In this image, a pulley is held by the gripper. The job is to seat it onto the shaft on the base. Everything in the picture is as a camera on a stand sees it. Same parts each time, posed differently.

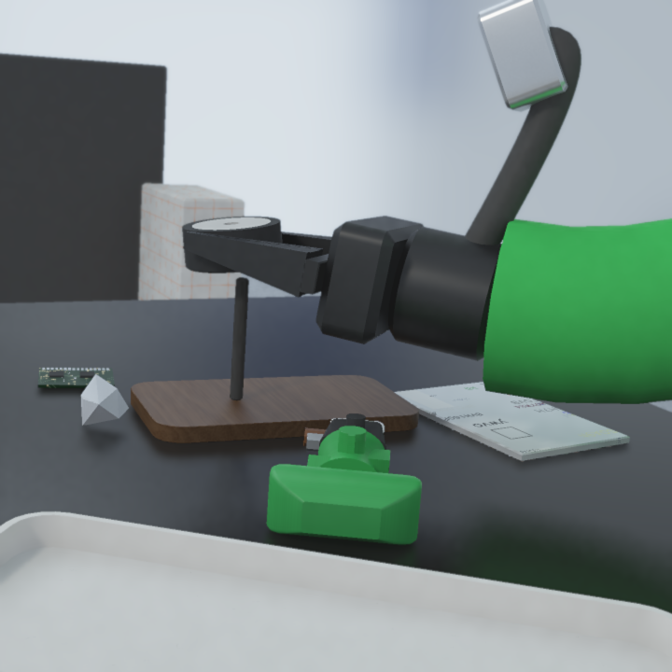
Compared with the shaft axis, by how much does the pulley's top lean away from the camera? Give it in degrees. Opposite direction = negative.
-1
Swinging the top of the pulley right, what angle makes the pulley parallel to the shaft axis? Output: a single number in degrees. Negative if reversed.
7

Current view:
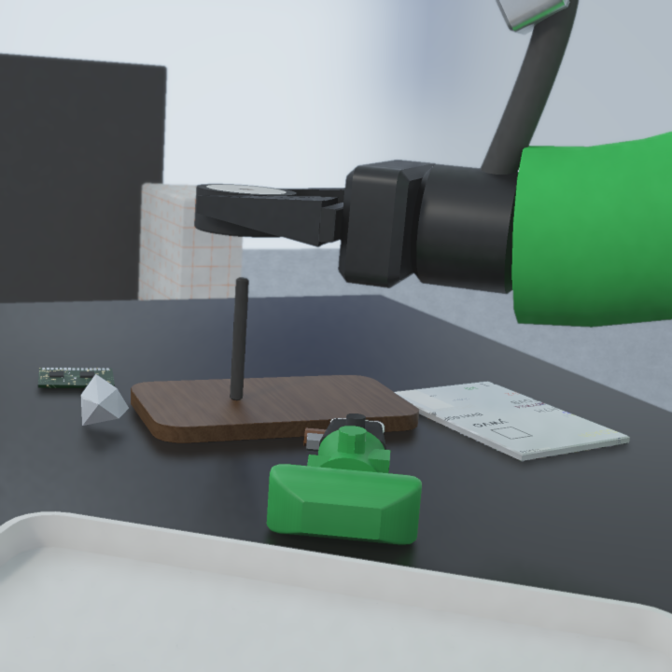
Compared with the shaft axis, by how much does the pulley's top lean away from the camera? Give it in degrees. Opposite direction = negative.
0
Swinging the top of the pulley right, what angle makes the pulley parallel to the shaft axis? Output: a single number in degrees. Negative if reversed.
-1

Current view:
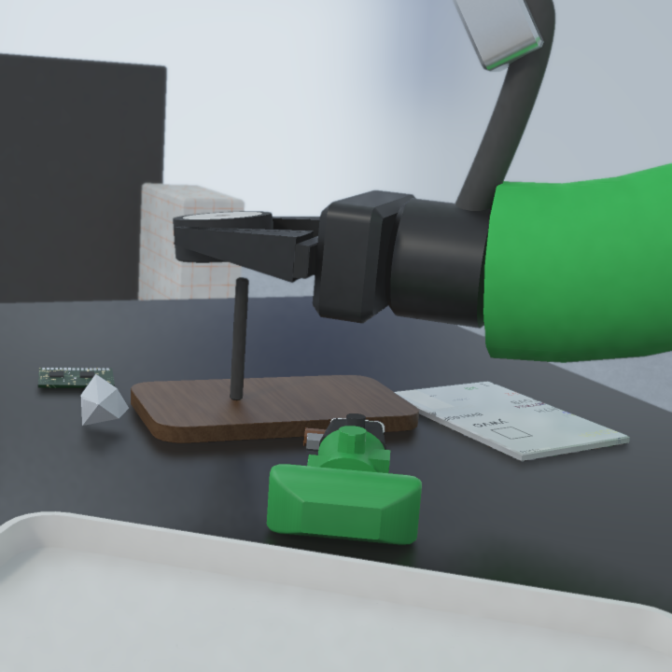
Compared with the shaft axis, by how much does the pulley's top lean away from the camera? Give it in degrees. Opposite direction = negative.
3
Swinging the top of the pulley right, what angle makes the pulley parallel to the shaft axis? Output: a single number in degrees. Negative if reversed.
7

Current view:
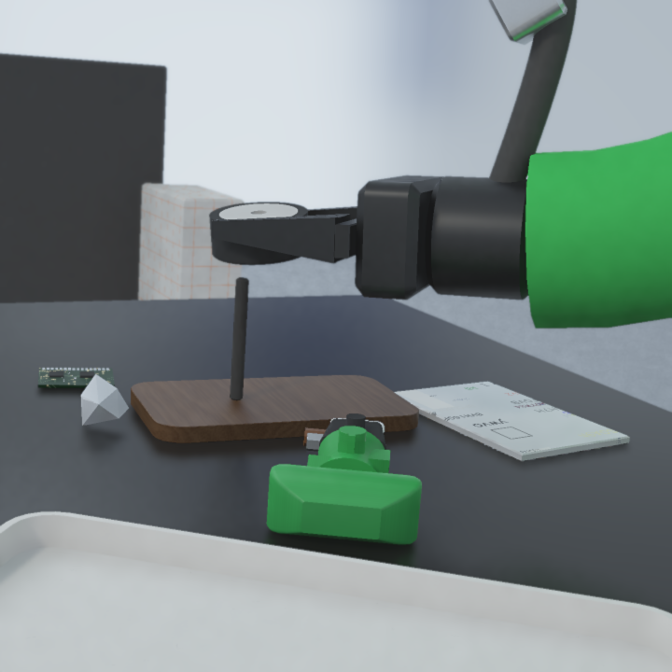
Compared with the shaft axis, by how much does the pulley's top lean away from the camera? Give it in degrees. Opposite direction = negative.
-6
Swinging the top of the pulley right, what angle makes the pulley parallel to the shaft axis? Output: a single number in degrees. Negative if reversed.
6

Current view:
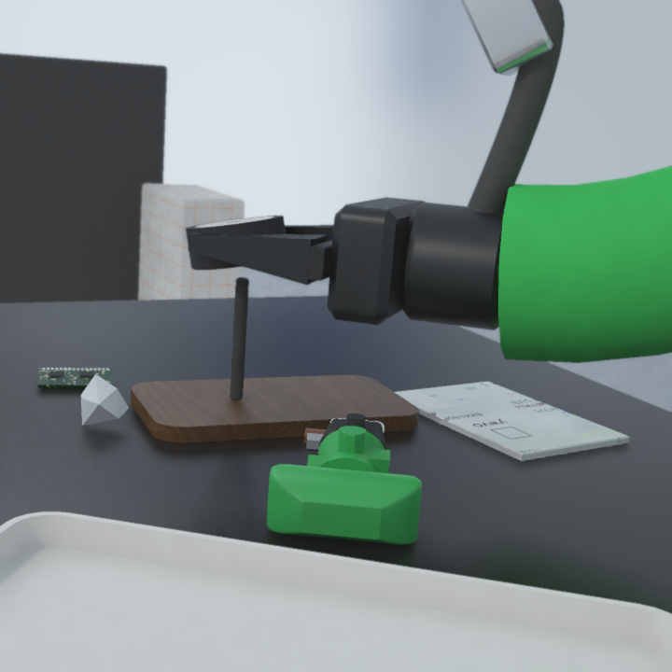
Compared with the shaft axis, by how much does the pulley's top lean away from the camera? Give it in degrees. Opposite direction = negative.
4
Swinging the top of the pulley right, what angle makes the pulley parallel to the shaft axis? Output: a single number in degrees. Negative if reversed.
11

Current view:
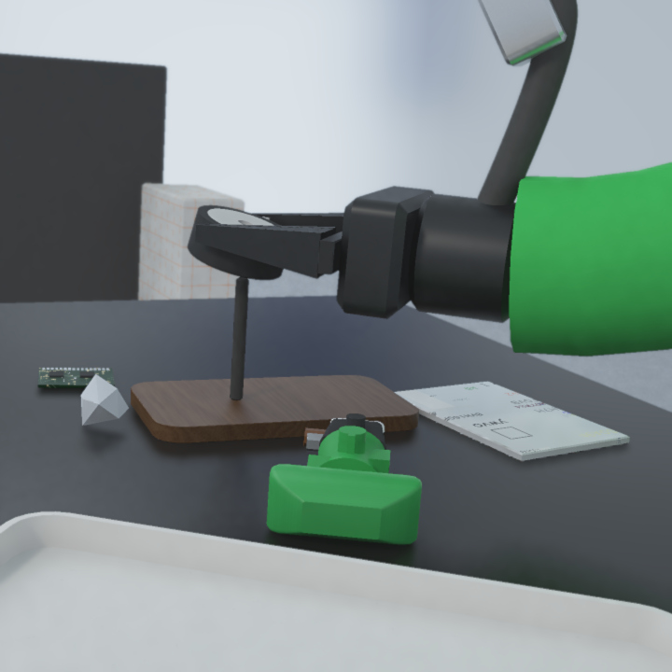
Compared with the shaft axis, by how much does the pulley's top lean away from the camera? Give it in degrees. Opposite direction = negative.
-7
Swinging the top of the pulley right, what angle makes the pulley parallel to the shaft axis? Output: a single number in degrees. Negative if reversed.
-13
